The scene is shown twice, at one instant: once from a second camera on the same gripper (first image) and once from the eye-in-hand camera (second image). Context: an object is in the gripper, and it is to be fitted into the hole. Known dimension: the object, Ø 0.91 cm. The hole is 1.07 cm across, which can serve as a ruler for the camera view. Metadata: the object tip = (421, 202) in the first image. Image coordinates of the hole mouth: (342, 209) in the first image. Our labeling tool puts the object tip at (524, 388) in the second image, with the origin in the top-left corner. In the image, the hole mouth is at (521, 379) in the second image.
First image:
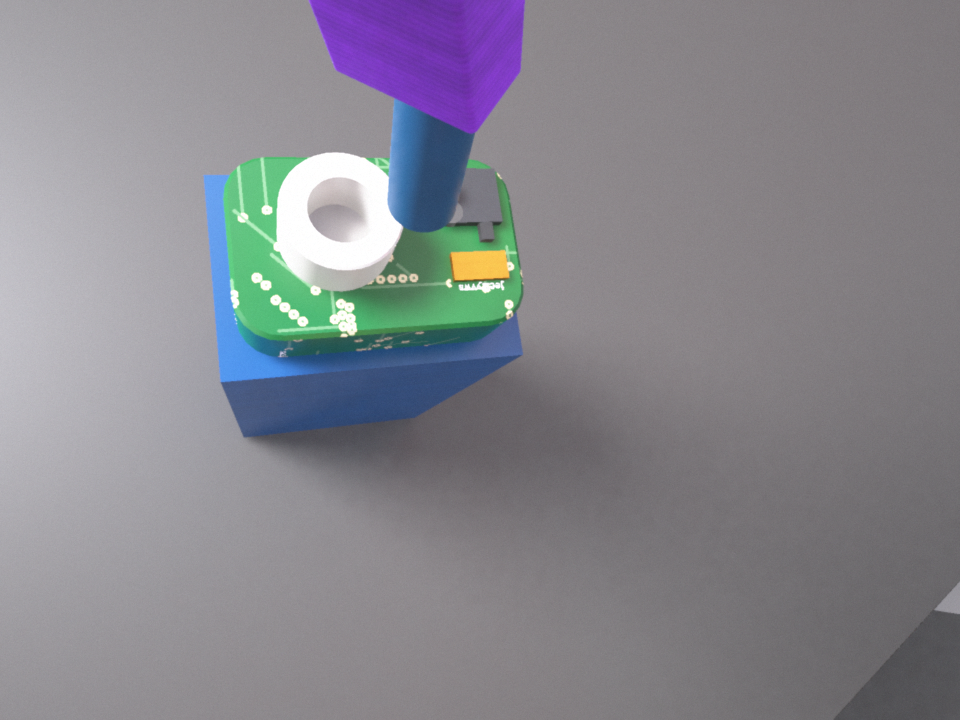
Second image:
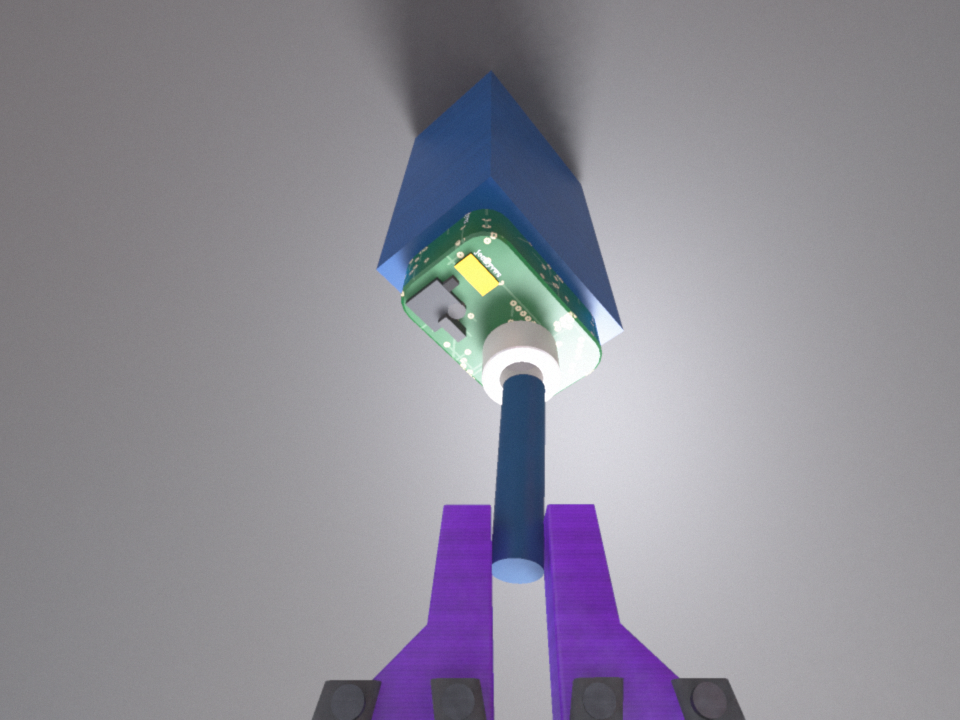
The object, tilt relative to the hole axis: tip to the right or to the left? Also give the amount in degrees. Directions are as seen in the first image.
9° right
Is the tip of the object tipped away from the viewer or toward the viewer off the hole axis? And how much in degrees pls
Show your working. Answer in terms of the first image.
Tip at (421, 202)
10 mm back along its center line: (429, 153)
If it were straight, that would be at (440, 166)
The difference has a component of 8.0 px away from the viewer
At about 7.62 px/mm, that's 8.0 / 7.62 = 1.0 mm
Its tail end leans asin(1.0 / 10) = 6° that way, so its tip points toward the viewer
=> 6° toward
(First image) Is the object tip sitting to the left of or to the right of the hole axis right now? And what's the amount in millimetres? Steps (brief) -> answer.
Tip at (421, 202), hole at (342, 209)
Gap along the axis ≈ 16.3 mm
Pushed straight in, it lands at (399, 246)
Its miss has a component of 65.7 px to the right
Scale that way ≈ 6.75 px/mm
Offset = 65.7 / 6.75 = 9.7 mm
=> 9.7 mm right
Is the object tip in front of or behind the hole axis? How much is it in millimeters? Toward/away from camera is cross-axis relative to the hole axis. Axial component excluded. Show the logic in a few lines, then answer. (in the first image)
The first image: tip at (421, 202), hole at (342, 209)
The second image: tip at (524, 388), hole at (521, 379)
Let g be the gap along the axis, d the offset away from the first image's camera, and s the offset to the right in the first image
s ≈ 9.7 mm
In the first image it looks 3.8 mm out along the axis: 0.42 g + 0.9 d - 0.1 s = 3.8
In the second image it looks 2.0 mm out along the axis: 0.61 g + 0.14 d - 0.78 s = 2.0
Solving: g = 16.2 mm, d = -2.3 mm
=> 2.3 mm in front
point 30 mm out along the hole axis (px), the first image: (370, 96)
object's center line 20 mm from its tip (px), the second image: (520, 467)
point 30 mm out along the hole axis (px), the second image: (526, 469)
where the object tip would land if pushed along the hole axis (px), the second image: (521, 344)
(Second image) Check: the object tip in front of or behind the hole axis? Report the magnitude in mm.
10.0 mm in front
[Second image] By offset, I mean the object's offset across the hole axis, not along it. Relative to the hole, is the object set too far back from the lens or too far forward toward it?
Too far forward toward the lens, 10.0 mm.
